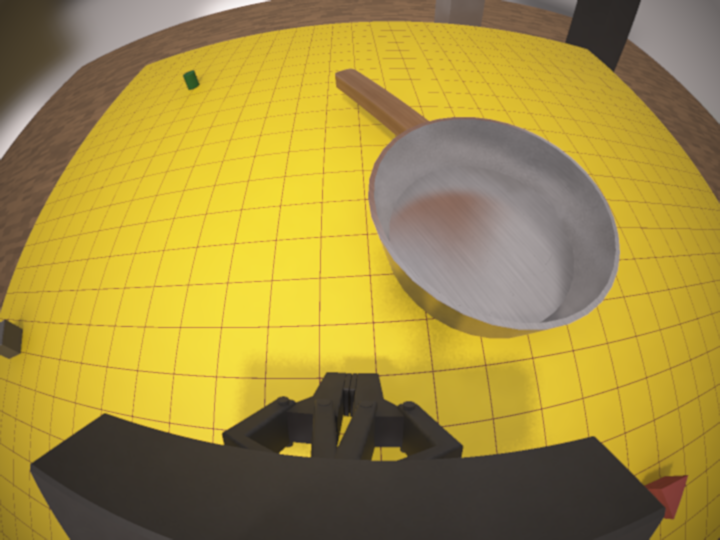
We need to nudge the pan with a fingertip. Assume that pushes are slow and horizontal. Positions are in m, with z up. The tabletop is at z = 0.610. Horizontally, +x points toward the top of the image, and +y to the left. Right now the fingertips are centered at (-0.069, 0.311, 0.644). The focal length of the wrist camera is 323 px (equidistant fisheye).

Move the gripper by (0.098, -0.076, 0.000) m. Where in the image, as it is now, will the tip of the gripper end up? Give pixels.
(477, 215)

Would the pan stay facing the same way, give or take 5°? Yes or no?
Yes

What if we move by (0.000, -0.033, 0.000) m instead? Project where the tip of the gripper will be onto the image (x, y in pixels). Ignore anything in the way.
(422, 384)

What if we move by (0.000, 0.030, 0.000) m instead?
(288, 385)
